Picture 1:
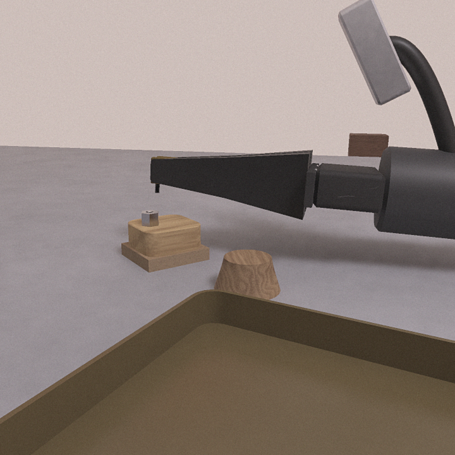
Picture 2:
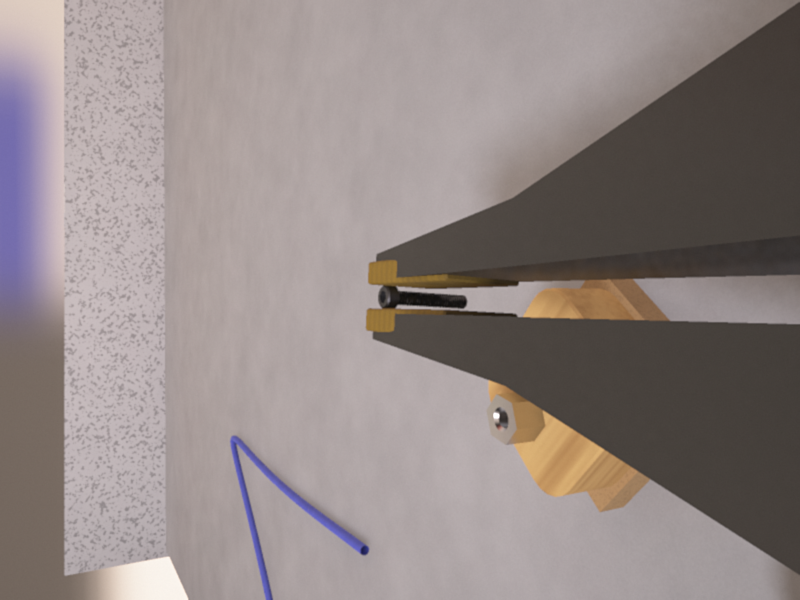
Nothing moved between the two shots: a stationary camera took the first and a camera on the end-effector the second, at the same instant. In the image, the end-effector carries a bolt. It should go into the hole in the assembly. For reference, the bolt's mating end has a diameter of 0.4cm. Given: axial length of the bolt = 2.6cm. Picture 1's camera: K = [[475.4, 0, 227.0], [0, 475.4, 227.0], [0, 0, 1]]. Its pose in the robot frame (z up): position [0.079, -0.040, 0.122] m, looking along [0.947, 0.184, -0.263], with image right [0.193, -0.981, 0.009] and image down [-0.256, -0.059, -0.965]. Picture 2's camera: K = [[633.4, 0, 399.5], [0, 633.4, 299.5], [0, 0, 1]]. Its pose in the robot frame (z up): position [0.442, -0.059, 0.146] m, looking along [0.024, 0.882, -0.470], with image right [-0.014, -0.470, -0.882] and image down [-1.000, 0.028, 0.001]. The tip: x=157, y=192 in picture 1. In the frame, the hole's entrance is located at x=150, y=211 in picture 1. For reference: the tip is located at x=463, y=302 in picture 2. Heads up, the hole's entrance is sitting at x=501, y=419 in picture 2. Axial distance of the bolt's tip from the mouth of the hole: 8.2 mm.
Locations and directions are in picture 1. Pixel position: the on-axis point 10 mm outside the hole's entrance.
x=149, y=199
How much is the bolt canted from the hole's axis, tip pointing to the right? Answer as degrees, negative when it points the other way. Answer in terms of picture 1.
-3
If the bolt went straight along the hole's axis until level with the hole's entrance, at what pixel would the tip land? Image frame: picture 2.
x=487, y=302
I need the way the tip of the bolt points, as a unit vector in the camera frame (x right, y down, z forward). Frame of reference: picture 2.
[0.86, 0.05, 0.51]
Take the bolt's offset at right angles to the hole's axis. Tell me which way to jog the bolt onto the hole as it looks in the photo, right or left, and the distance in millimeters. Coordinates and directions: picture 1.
Left, 6.1 millimeters
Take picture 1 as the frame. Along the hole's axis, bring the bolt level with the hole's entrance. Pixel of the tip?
x=157, y=202
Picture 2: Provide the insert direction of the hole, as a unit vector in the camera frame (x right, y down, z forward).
[0.88, 0.00, 0.47]
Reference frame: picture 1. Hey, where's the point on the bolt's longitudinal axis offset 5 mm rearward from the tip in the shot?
x=157, y=186
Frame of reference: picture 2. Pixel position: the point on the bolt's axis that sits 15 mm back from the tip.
x=418, y=299
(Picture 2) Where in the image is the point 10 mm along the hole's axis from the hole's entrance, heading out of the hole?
x=471, y=422
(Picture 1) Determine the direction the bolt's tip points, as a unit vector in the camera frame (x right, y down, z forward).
[-0.06, 0.97, 0.22]
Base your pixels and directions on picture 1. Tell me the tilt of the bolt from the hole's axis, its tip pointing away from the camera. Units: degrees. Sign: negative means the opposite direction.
-2
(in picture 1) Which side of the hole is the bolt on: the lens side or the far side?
the far side
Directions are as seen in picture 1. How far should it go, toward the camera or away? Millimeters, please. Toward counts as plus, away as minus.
+32.8 mm
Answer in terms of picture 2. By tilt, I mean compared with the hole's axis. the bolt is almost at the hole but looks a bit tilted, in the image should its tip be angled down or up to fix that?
its tip should be angled up.
